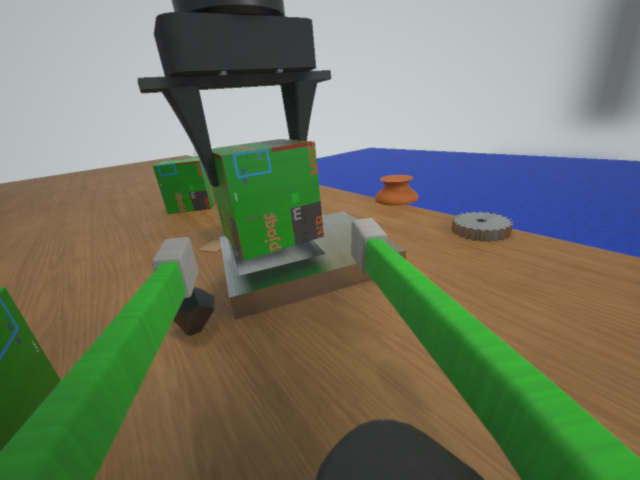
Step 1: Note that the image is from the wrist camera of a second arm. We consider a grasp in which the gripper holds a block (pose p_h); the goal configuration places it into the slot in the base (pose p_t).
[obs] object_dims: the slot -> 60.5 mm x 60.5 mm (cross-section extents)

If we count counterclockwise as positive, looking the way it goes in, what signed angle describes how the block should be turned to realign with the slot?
-9°

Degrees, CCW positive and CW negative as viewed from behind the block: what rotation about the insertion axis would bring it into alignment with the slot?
-9°
